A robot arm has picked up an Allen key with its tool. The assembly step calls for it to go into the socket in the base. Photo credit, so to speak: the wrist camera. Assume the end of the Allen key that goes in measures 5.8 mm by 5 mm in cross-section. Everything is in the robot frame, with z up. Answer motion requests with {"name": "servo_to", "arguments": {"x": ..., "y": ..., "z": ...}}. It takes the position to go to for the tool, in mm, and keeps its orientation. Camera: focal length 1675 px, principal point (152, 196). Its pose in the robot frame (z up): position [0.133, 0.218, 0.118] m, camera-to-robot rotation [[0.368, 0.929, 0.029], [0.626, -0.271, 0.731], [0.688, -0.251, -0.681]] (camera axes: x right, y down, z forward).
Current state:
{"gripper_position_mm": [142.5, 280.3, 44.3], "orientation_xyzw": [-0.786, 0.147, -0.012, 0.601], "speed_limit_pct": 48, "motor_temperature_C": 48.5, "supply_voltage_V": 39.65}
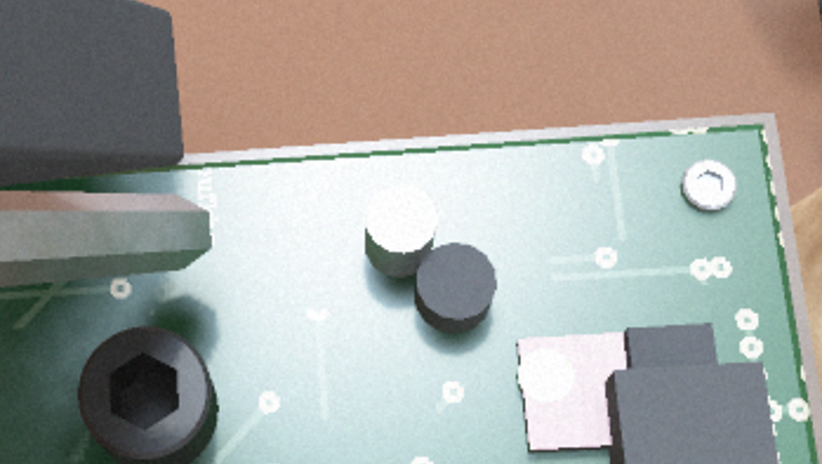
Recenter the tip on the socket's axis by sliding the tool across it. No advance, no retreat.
{"name": "servo_to", "arguments": {"x": 151.6, "y": 272.9, "z": 41.5}}
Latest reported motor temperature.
48.5 C
